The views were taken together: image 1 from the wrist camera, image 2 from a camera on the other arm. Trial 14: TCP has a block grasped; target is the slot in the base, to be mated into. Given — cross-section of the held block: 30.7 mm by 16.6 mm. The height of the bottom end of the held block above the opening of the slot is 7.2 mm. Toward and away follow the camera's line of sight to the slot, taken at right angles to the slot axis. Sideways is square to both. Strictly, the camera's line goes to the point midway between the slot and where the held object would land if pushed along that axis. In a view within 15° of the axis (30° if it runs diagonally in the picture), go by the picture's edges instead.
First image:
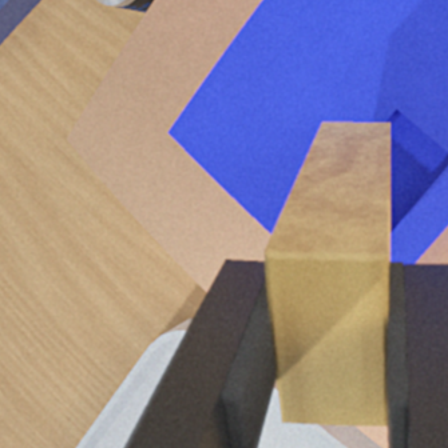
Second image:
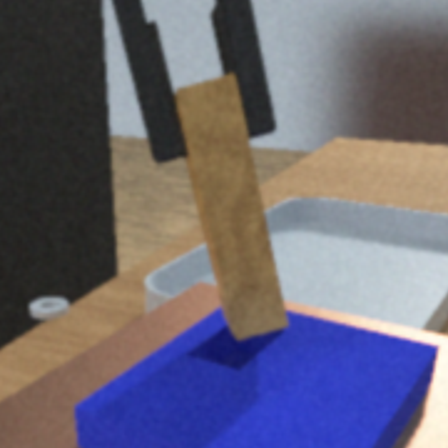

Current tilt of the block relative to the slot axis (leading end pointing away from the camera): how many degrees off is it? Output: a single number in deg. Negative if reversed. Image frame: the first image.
6

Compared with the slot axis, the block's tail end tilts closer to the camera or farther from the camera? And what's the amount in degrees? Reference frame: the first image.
Closer, 6°

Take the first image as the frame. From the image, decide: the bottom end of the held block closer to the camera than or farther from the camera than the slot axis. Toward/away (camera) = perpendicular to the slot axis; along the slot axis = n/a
Farther

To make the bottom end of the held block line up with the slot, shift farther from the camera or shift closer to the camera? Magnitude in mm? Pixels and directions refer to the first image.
Closer, 4.0 mm

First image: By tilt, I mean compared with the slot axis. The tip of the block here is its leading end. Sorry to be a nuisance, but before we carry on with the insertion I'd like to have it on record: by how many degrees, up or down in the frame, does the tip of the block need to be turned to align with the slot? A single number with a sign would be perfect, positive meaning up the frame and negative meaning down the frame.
-16°

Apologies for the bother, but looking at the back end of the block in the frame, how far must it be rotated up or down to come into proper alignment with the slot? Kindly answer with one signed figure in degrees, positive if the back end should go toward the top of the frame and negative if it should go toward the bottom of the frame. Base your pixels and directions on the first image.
+16°

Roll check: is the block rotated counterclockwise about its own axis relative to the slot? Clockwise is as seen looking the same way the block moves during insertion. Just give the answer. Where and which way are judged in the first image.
Yes

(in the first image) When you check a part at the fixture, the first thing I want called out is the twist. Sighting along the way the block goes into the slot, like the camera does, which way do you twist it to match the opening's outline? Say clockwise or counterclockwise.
clockwise
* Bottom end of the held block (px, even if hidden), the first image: (357,181)
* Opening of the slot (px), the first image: (384,182)
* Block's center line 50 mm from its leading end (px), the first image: (341,274)
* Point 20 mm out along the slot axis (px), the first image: (363,194)
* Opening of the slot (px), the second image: (237,342)
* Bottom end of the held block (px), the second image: (254,322)
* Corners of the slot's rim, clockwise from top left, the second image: (185,354), (236,318), (286,330), (239,370)
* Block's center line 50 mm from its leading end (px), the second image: (218,167)
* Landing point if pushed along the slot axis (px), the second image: (253,342)
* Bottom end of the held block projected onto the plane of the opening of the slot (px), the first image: (365,177)
